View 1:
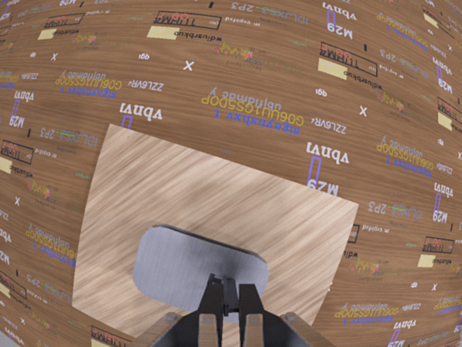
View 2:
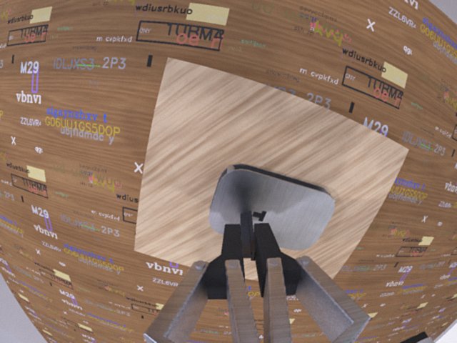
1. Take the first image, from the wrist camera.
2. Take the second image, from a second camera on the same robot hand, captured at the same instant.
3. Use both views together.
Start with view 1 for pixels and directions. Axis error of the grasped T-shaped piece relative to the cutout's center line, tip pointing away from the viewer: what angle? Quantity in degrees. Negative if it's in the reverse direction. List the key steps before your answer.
If it were straight, the grasped T-shaped piece would be seen about 24° from end-on
It's seen about 22° from end-on
Its rear end leans 24 - 22 = 2° toward the viewer, so its tip points away from the viewer
So: 2
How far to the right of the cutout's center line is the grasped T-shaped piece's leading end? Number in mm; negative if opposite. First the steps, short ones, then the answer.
Tip at (229, 281), cutout at (214, 280)
Gap along the axis ≈ 0.3 mm
Pushed straight in, it lands at (229, 281)
Its miss has a component of 14.2 px to the right
Scale that way ≈ 1.51 px/mm
Offset = 14.2 / 1.51 = 9.4 mm
So: 9.4
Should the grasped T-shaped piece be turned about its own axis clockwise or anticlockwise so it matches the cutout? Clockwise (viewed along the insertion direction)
Clockwise
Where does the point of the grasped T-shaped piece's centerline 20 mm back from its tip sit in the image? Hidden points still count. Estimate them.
(230, 294)
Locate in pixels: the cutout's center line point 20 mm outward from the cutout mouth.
(213, 294)
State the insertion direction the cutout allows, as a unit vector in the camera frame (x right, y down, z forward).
[-0.02, 0.04, 1.00]
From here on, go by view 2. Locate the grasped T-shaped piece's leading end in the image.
(245, 215)
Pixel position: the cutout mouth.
(258, 215)
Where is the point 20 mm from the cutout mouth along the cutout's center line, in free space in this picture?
(262, 232)
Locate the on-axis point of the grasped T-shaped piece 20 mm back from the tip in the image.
(246, 233)
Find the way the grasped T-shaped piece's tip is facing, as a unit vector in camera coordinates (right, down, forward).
[0.03, -0.42, 0.91]
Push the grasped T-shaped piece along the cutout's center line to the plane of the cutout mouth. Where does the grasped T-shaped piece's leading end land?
(245, 214)
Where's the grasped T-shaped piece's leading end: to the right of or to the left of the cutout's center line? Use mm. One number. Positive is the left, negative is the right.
9.1
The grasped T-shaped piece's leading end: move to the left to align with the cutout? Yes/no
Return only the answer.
No
